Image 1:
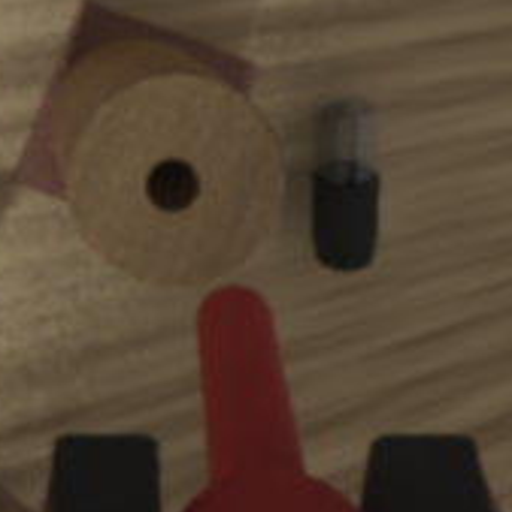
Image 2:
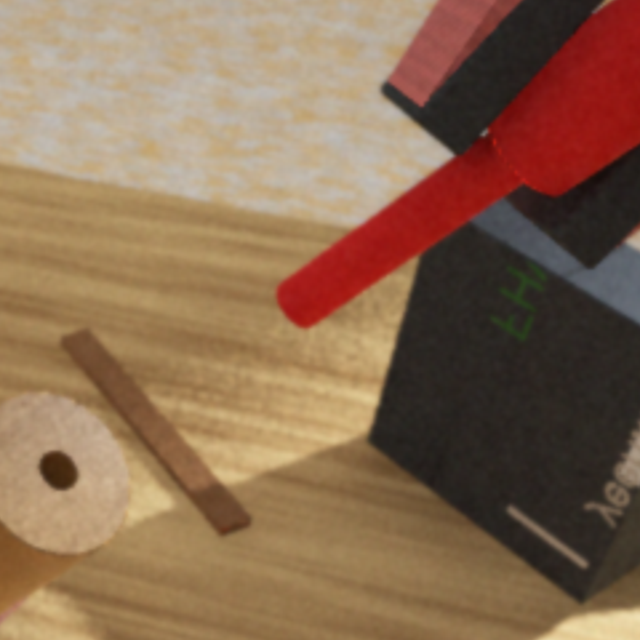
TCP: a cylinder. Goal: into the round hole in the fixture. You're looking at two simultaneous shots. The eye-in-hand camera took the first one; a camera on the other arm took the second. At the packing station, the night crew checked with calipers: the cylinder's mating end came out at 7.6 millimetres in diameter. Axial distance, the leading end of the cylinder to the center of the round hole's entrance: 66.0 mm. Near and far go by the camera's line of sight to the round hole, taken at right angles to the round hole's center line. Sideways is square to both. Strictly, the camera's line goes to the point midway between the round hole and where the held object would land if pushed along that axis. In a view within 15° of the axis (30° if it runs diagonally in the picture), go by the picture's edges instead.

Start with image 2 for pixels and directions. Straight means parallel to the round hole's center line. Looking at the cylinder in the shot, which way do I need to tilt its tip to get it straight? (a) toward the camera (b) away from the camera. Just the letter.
b

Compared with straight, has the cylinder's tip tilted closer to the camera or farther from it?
Closer to the camera.

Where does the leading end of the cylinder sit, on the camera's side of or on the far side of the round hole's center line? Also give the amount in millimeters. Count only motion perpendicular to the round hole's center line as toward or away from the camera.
1.2 mm to the far side

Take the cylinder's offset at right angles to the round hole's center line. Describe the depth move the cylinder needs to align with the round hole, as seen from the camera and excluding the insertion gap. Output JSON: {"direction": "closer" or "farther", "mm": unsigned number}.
{"direction": "closer", "mm": 1.2}

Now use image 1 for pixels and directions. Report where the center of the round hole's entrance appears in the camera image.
[172, 185]

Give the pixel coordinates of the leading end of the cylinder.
[234, 322]

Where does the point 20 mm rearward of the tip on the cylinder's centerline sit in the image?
[250, 432]

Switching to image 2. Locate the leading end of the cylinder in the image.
[296, 305]

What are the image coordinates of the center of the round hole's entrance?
[58, 470]

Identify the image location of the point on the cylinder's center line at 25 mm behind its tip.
[440, 203]

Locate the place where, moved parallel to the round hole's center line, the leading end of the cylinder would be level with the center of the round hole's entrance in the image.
[72, 479]

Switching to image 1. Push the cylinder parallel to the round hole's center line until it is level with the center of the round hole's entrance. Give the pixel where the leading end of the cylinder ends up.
[152, 185]

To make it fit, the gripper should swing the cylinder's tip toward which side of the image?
Left

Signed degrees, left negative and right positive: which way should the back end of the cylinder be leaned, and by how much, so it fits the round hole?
+7°
